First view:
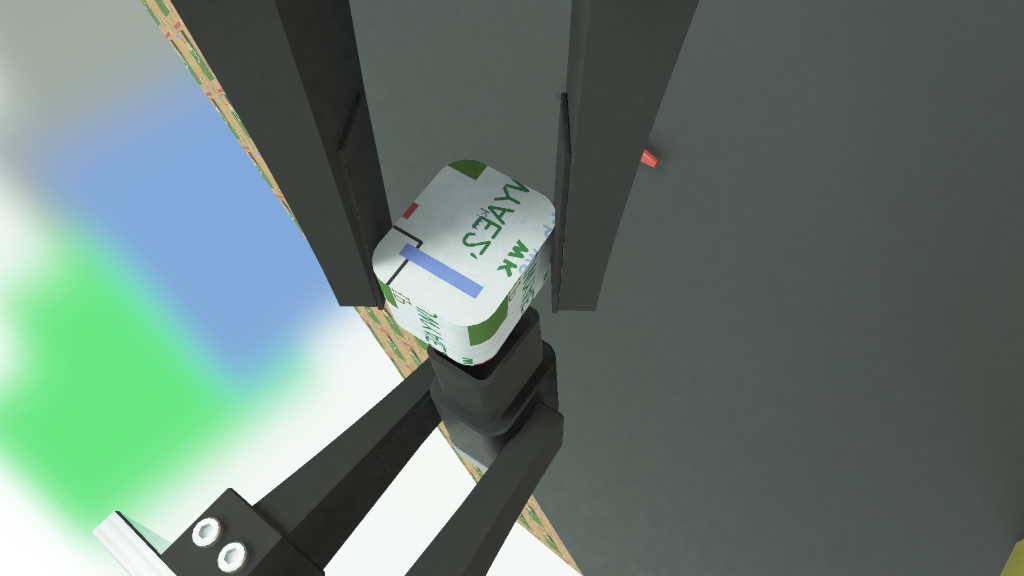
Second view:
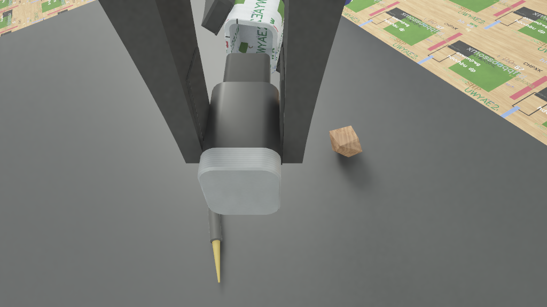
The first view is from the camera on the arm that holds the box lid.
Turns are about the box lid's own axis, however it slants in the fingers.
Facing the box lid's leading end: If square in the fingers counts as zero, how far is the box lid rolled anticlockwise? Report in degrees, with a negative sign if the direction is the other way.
31

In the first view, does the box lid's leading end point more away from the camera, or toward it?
away
